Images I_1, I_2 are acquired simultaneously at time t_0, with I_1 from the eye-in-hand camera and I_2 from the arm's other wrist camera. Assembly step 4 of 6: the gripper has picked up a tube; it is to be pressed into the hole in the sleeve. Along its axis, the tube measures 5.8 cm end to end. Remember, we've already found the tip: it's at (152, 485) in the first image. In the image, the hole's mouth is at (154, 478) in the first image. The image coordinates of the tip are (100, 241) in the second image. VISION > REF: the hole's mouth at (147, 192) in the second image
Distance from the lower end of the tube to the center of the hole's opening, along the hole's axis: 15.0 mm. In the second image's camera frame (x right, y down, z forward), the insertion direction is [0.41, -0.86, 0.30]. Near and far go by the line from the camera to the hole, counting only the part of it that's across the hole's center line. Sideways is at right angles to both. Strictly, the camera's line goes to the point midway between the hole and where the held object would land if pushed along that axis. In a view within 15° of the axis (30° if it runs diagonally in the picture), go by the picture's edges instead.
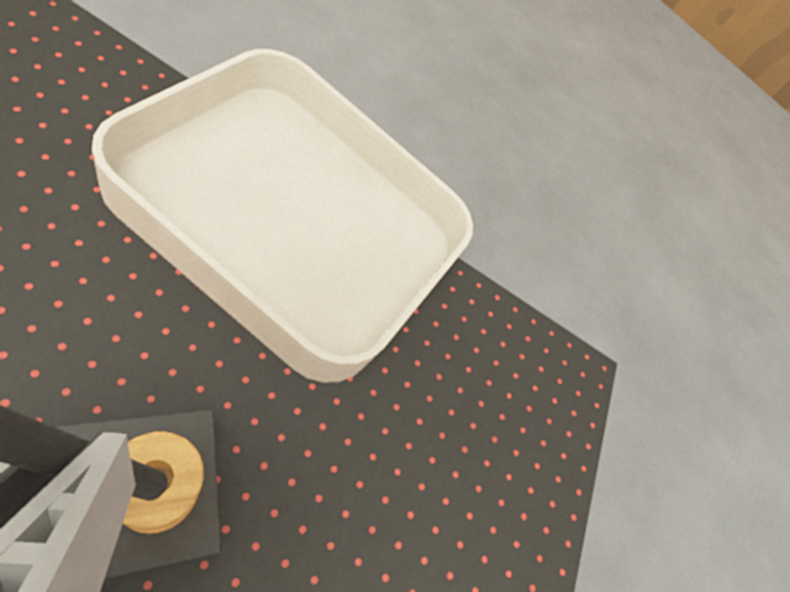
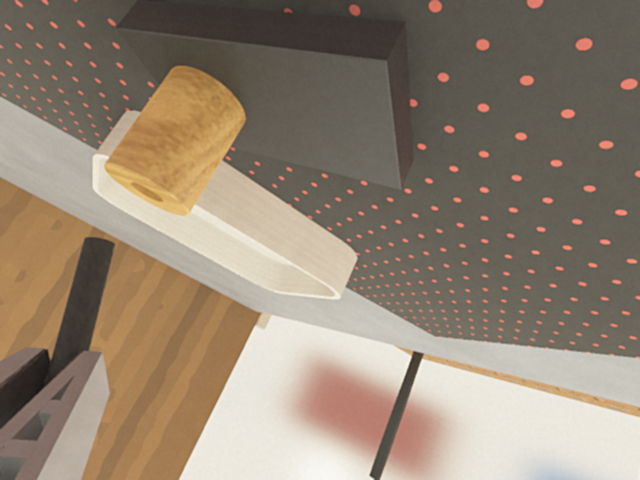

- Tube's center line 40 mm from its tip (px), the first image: (28, 443)
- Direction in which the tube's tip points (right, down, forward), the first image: [-0.02, 0.48, 0.88]
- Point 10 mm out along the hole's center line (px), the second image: (123, 228)
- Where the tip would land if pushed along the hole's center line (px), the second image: (138, 184)
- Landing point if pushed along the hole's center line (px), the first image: (154, 493)
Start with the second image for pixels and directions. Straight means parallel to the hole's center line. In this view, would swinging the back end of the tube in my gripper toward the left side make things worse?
No
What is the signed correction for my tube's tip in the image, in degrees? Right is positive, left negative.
17.0°
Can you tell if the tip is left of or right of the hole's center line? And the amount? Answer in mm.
Left, 2.5 mm
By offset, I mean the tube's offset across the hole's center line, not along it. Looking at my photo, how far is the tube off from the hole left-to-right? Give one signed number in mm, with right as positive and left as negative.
-2.5 mm
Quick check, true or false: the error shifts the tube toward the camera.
True
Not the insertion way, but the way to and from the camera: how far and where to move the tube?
2.2 mm farther from the camera
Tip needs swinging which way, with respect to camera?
Toward the camera.
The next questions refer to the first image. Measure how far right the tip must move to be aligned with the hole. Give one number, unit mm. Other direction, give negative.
-0.7
